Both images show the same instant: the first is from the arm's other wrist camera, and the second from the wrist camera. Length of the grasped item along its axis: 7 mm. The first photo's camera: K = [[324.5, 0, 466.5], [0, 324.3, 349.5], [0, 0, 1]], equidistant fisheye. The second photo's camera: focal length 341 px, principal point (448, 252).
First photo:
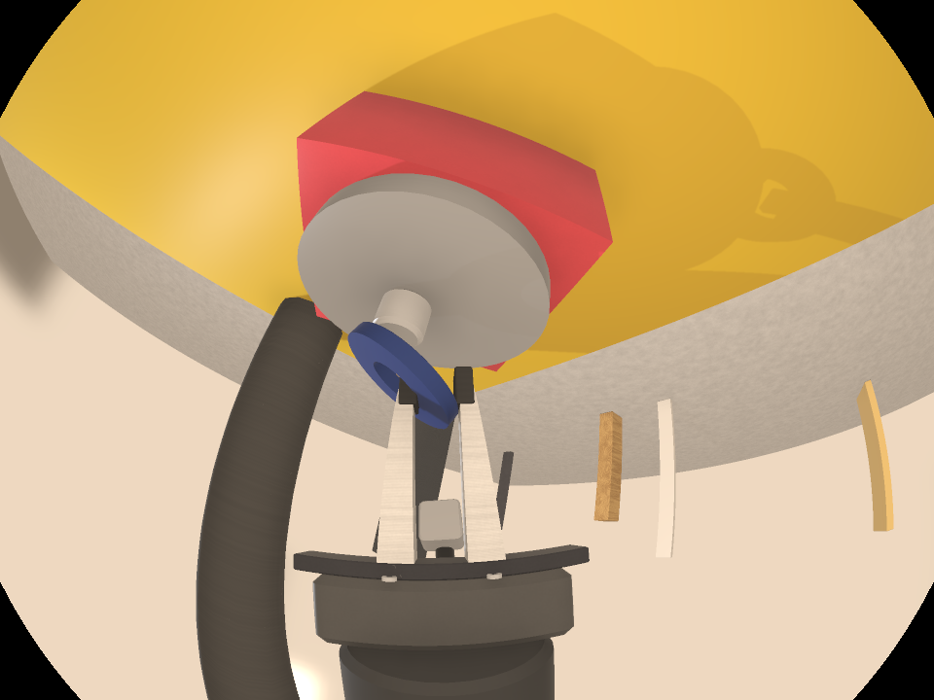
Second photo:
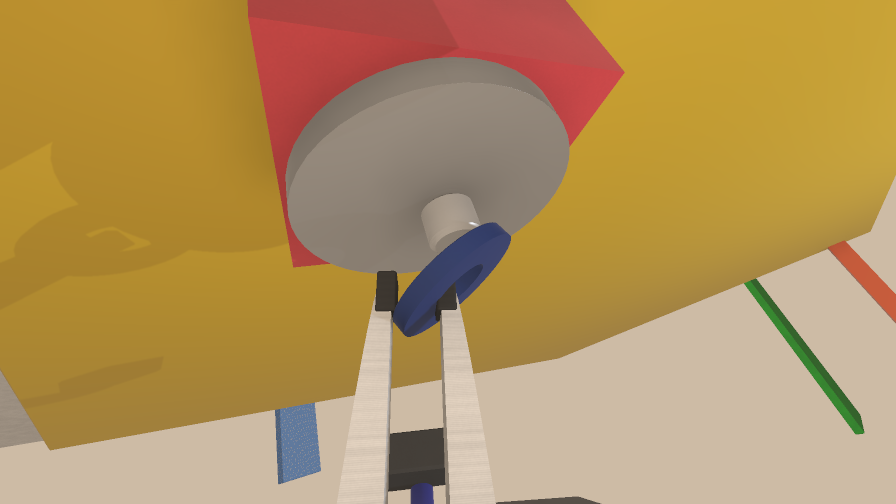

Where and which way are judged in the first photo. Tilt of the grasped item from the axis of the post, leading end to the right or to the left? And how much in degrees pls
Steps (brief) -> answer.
Leading end at (405, 372)
10 mm back along its center line: (389, 389)
If it were straight, that would be at (399, 394)
The difference has a component of 10.7 px to the left
At about 2.49 px/mm, that's 10.7 / 2.49 = 4.3 mm
Its back end leans asin(4.3 / 10) = 25° that way, so its leading end points to the right
So: right, 25°

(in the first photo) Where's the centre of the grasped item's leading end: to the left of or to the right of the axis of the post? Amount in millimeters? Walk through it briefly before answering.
Leading end at (405, 372), post at (396, 336)
Gap along the axis ≈ 14.7 mm
Pushed straight on, it lands at (414, 342)
Its miss has a component of 19.8 px to the right
Scale that way ≈ 2.31 px/mm
Offset = 19.8 / 2.31 = 8.6 mm
So: right, 8.6 mm
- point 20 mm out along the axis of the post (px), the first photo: (382, 377)
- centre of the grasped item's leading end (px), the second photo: (448, 275)
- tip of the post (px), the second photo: (457, 242)
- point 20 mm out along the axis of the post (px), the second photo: (472, 285)
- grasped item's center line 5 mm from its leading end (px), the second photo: (457, 284)
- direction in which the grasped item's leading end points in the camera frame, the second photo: [-0.67, -0.68, 0.30]
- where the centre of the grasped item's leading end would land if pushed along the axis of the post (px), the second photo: (438, 243)

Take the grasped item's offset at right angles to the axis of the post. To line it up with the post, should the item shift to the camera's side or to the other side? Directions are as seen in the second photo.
the other side

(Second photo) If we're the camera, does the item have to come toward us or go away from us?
away from us
